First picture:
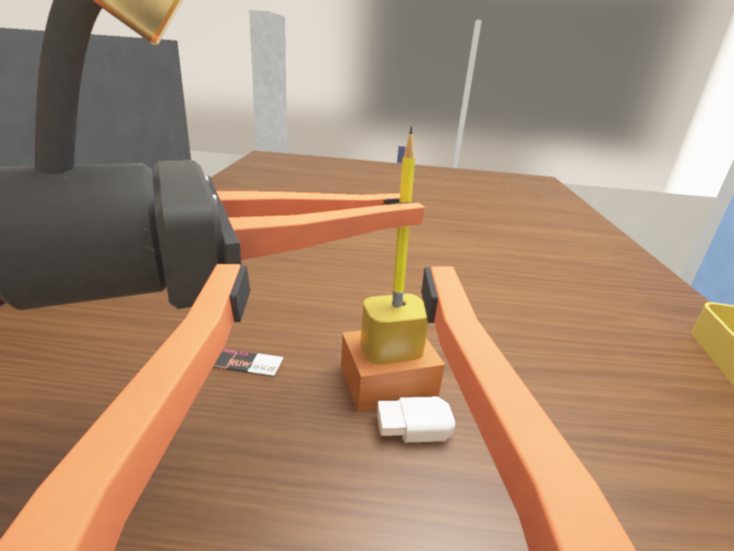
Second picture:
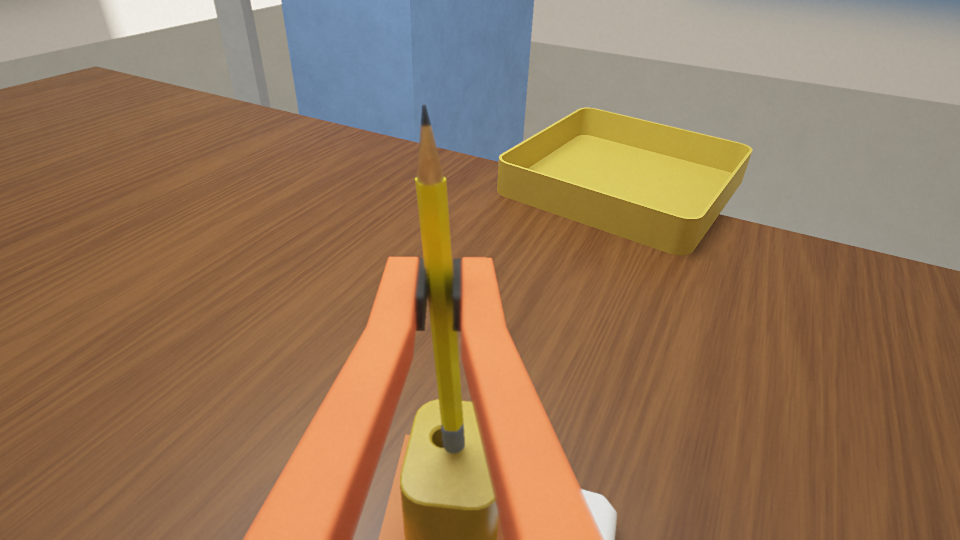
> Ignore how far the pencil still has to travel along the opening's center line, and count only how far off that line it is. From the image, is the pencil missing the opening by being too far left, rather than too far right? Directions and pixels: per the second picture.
No
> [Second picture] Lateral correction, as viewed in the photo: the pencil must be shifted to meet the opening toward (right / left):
Left
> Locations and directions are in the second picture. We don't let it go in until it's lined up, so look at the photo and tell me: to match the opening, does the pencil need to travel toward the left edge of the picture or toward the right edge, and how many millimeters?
Toward the left edge, 4 mm
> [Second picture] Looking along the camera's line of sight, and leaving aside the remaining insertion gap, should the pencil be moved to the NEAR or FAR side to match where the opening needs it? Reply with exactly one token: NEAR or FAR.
FAR
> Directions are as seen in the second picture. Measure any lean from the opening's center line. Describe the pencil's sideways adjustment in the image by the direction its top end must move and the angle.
Right, 3.5°
